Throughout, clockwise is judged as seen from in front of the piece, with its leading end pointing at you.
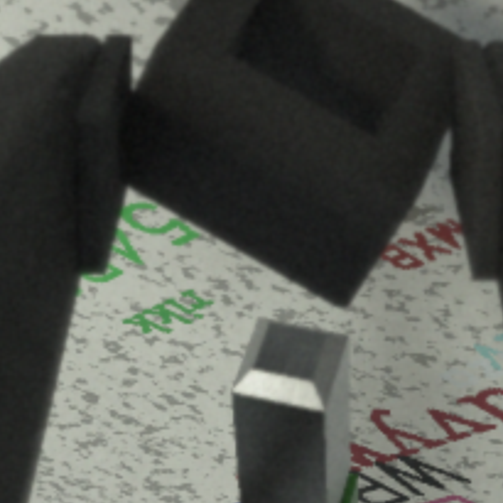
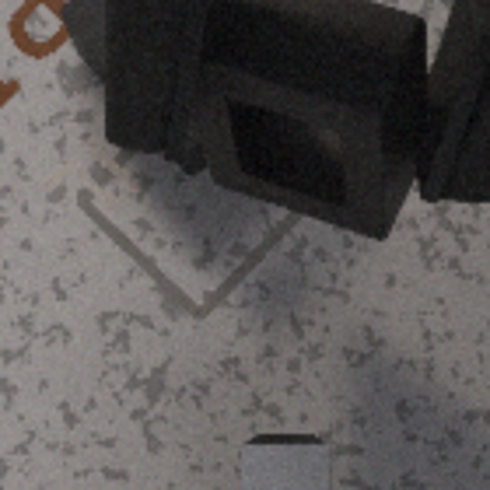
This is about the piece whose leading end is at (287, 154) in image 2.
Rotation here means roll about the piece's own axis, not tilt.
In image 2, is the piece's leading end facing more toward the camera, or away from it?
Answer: Toward

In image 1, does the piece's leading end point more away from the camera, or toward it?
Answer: Away

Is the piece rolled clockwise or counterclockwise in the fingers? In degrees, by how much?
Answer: 19.0 degrees counterclockwise
